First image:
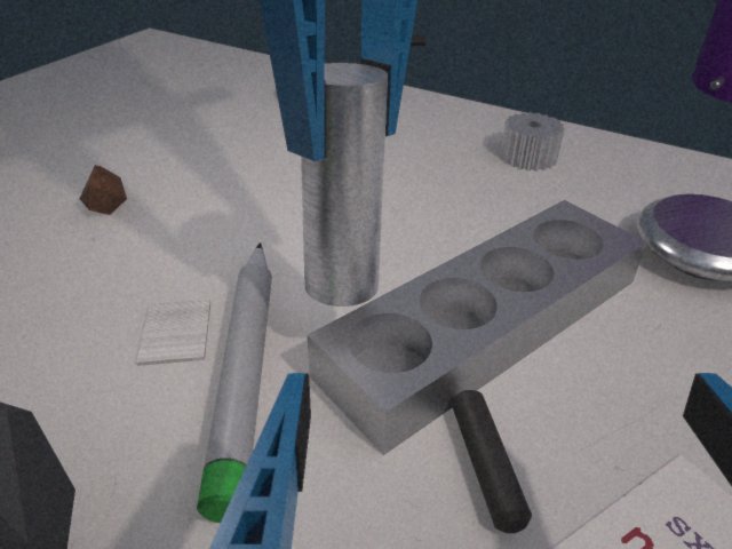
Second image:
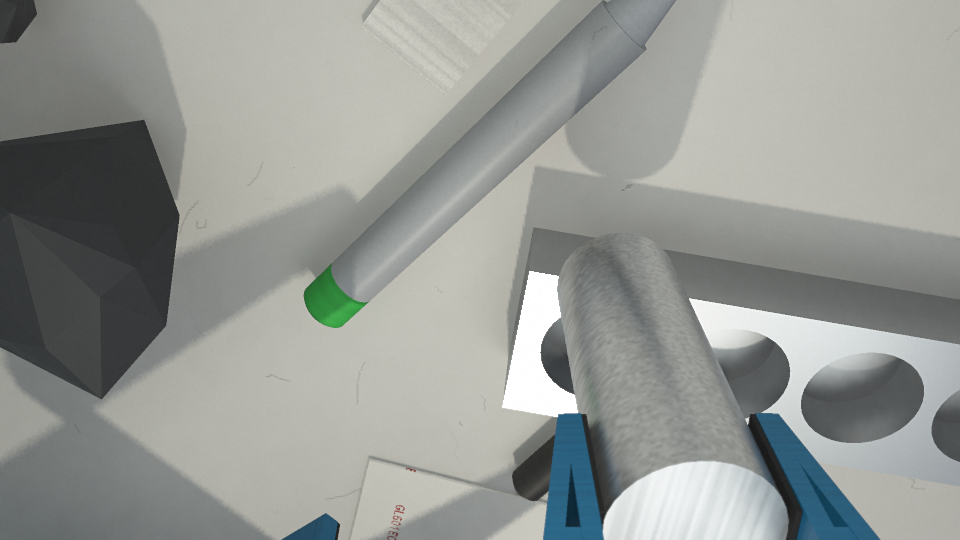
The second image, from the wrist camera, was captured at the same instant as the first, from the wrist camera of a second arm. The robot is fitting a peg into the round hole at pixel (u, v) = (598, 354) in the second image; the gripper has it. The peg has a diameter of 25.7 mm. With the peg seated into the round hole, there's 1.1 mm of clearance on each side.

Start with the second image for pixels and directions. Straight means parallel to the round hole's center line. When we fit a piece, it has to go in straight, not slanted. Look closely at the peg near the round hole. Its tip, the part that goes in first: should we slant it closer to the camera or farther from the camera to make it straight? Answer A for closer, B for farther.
A
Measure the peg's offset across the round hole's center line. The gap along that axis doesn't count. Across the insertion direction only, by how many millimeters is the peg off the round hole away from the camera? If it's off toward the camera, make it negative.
-24 mm
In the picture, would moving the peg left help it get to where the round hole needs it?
Yes
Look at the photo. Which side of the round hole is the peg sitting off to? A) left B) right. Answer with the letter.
B
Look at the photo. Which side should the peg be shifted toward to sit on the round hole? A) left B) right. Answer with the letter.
A
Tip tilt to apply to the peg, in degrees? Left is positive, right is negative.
-6.1°
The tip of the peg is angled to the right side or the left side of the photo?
It is angled to the left side.
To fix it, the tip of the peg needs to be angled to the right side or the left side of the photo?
It needs to be angled to the right side.
